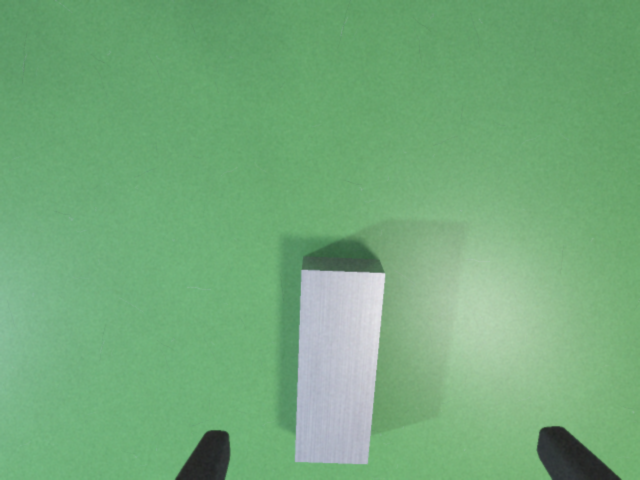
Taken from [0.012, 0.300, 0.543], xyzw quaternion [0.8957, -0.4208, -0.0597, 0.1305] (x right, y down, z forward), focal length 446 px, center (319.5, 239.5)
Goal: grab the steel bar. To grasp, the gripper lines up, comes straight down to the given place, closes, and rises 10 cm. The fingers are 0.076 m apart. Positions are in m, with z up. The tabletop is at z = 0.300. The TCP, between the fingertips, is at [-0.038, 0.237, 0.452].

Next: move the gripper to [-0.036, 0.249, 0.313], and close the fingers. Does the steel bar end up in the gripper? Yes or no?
No

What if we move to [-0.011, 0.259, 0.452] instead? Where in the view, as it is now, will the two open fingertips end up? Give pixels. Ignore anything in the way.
[223, 317] and [561, 313]

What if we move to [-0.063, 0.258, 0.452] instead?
[106, 463] and [410, 460]

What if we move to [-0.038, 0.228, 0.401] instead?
[276, 356] and [488, 353]

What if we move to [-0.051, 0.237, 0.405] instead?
[233, 372] and [448, 369]
